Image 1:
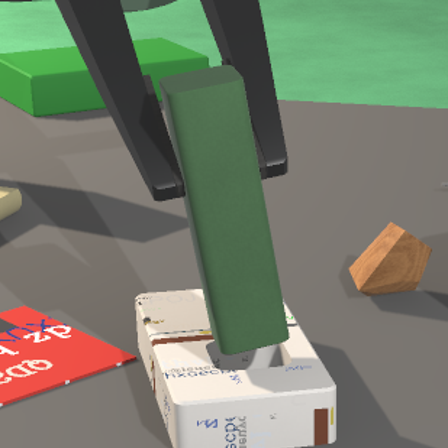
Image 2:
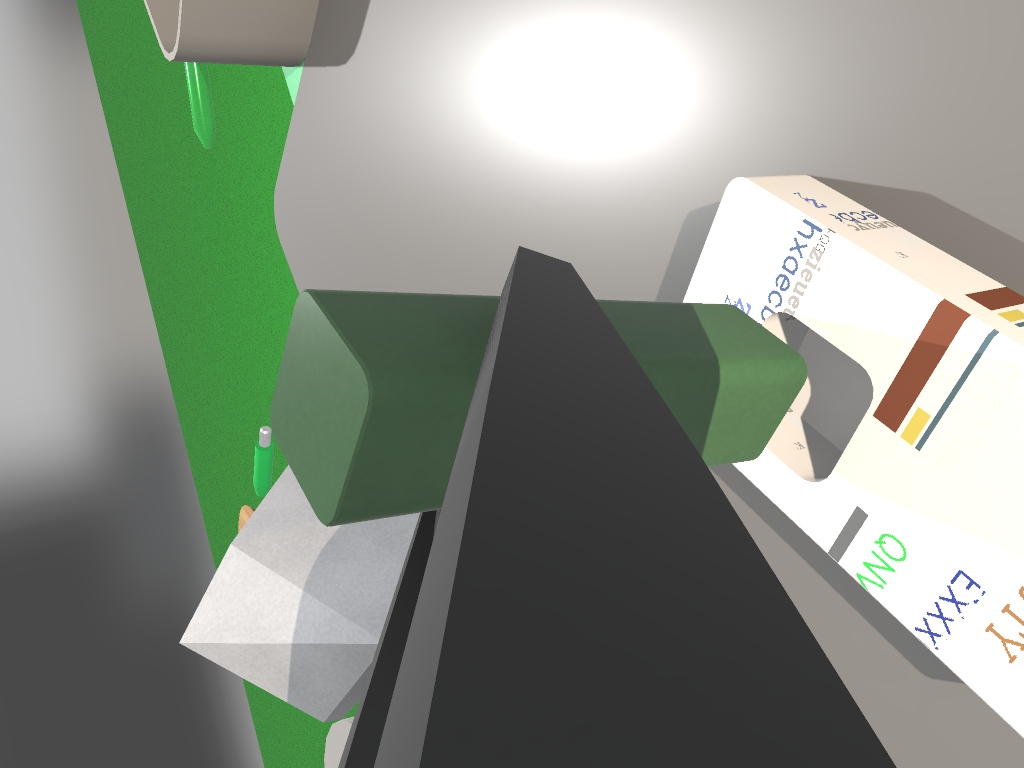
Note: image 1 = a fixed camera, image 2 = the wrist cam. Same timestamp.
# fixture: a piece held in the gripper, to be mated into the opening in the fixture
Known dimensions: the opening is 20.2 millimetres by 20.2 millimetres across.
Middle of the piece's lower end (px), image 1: [250, 335]
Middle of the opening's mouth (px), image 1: [248, 353]
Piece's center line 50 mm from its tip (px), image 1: [212, 143]
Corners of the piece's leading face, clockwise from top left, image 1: [210, 331], [277, 315], [292, 340], [222, 357]
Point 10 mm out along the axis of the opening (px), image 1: [247, 317]
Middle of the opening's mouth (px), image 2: [795, 397]
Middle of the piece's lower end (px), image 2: [738, 381]
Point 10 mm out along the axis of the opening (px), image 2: [748, 409]
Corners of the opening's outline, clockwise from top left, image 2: [772, 301], [884, 381], [818, 494], [723, 409]
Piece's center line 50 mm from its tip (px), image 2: [447, 398]
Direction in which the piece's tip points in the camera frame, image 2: [0.79, -0.04, 0.61]
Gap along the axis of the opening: 7.0 mm
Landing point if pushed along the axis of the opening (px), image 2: [770, 374]
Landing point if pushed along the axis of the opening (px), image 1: [251, 361]

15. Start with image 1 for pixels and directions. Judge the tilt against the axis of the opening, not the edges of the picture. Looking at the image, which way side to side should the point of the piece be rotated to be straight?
Left

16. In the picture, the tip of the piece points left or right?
right

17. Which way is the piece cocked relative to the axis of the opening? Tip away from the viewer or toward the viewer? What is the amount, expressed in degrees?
Away, 1 degree

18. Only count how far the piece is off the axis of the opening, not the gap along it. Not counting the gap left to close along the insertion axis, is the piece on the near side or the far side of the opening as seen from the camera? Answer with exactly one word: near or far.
near

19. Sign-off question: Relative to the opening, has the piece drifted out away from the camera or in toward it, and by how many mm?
In toward the camera, 5.2 mm

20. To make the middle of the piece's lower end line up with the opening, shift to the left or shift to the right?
Left

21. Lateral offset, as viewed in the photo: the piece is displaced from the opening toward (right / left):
Right

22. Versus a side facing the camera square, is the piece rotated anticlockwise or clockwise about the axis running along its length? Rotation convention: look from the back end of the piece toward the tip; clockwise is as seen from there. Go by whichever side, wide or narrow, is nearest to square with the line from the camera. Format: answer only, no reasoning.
Anticlockwise
